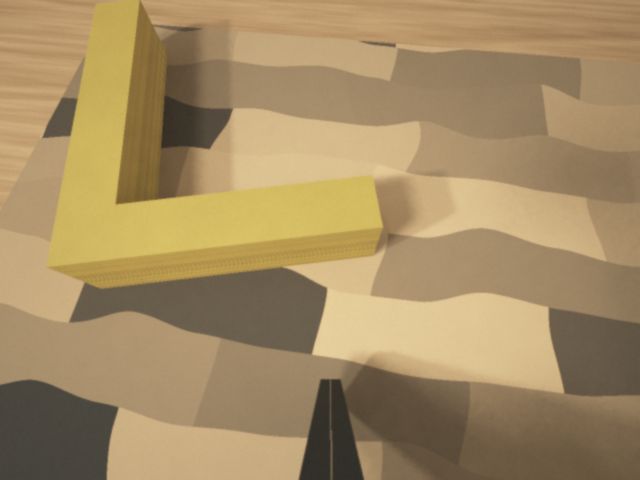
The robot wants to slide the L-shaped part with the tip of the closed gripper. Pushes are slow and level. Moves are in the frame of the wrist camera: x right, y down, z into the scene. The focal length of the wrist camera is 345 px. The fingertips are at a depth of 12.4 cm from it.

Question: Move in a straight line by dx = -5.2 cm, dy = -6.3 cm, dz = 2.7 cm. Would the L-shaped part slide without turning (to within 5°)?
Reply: Yes
